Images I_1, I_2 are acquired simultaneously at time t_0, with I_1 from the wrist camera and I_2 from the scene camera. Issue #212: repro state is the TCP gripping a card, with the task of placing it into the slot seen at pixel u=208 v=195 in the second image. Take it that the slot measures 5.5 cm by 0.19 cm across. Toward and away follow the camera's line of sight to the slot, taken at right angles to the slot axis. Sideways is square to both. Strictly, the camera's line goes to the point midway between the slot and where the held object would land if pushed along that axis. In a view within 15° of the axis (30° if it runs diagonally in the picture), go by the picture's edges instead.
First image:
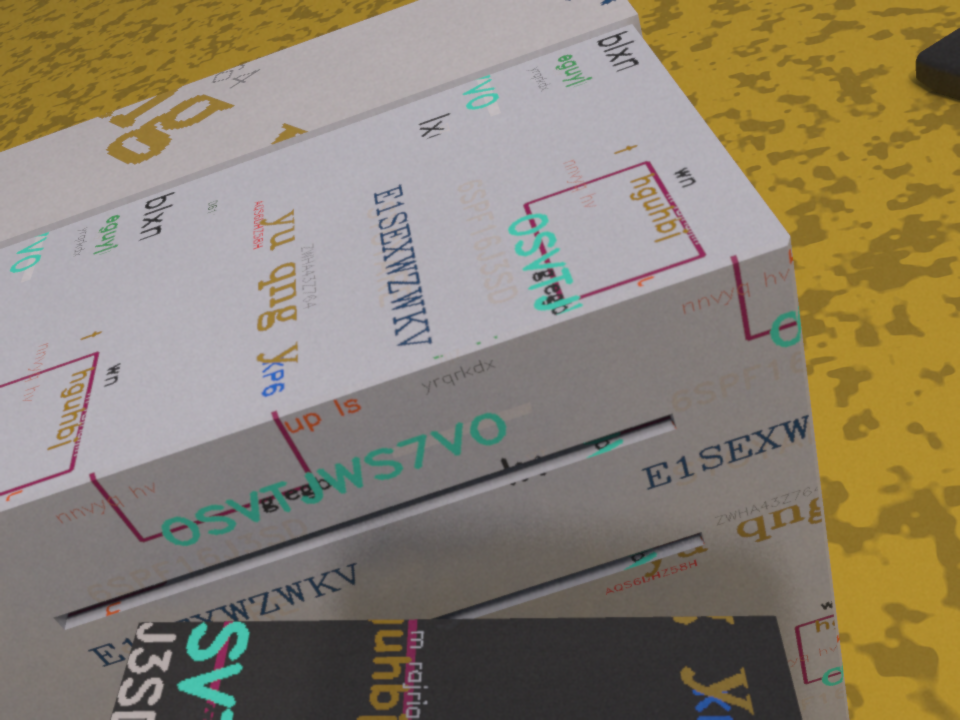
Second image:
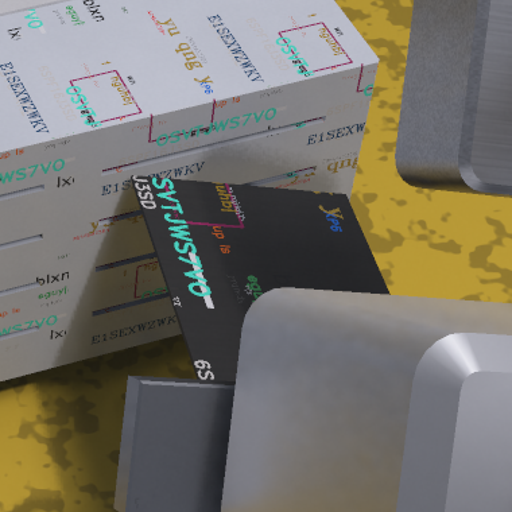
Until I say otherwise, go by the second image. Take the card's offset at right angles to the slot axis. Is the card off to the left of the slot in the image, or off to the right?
It's off to the right.
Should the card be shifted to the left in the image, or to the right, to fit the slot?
It should be shifted to the left.
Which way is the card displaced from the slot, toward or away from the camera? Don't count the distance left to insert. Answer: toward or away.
toward
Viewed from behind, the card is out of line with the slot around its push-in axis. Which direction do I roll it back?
Counterclockwise
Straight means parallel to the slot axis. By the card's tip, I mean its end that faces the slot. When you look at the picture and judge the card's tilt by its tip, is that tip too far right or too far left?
The tip is too far right.
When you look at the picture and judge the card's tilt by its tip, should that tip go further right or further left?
The tip should go further left.
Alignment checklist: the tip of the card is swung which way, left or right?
right
